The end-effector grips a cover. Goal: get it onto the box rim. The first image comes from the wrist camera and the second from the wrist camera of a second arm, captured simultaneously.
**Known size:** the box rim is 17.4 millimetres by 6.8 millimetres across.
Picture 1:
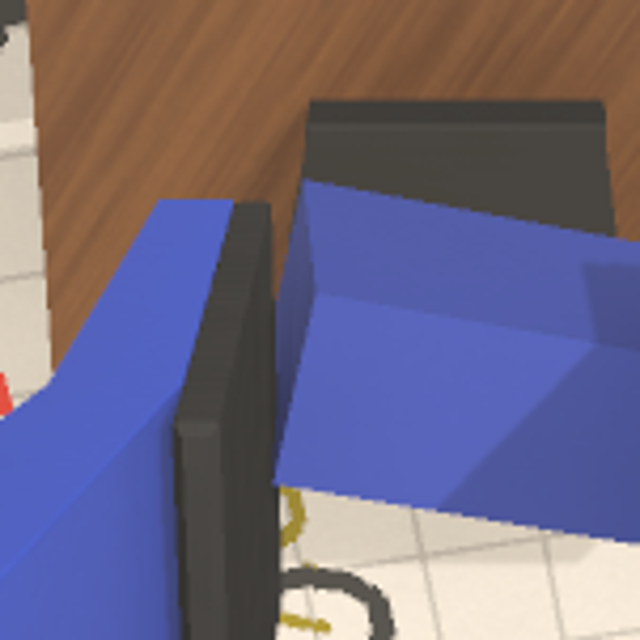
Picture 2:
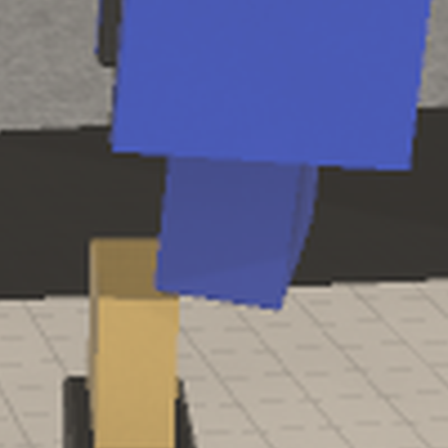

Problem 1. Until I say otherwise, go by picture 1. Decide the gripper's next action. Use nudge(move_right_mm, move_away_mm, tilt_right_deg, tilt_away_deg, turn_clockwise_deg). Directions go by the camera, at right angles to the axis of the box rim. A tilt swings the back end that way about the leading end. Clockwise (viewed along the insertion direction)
nudge(-0.5, 8.9, -6, 4, -13)
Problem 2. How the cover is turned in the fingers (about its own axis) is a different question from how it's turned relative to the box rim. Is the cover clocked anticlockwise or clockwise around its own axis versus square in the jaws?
clockwise
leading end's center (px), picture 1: (461, 296)
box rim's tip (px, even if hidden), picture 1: (450, 418)
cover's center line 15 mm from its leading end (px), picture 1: (486, 393)
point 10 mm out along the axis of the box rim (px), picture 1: (447, 497)
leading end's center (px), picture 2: (235, 255)
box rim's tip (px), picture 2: (133, 268)
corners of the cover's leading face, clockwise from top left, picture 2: (194, 202), (311, 222), (280, 312), (153, 291)
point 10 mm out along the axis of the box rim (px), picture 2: (136, 158)
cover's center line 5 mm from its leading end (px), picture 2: (242, 202)
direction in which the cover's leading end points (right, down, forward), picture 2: [-0.10, 0.92, 0.38]
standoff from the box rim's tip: 1.5 mm
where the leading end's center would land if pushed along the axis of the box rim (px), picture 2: (234, 271)
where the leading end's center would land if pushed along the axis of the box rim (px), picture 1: (461, 286)
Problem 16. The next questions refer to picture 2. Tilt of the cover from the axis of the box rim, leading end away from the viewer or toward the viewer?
away
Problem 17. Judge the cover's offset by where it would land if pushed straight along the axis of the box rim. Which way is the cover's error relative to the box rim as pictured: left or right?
Right
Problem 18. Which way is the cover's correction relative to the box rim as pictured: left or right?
Left
